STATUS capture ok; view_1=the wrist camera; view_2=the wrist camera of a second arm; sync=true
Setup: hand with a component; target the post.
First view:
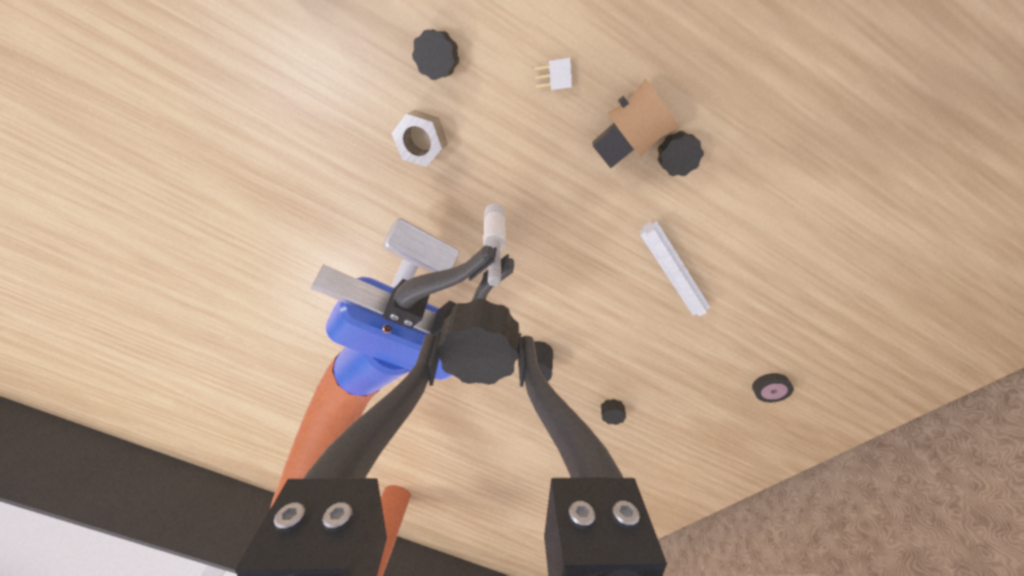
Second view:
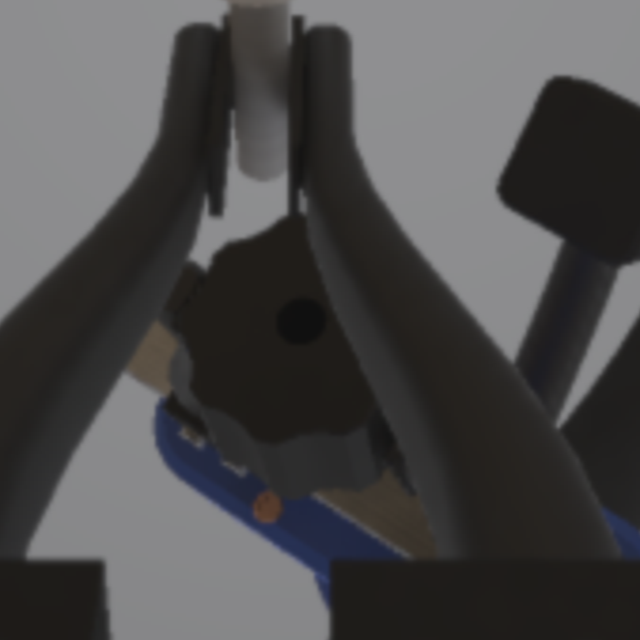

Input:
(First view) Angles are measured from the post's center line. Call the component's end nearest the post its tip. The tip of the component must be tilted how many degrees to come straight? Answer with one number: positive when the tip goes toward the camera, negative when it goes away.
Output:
+7°

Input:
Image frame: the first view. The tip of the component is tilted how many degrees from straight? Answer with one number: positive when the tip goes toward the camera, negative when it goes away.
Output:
-7°

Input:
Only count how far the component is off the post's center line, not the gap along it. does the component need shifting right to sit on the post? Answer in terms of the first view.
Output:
yes

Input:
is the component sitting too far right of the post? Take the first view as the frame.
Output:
no

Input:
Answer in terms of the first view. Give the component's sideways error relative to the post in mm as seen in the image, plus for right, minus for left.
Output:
-5 mm

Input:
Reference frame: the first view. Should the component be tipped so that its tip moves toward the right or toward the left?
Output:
Its tip should move toward the left.

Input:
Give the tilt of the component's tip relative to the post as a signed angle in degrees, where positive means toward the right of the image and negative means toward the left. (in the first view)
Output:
+5°

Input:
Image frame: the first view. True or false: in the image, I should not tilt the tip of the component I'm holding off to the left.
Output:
False
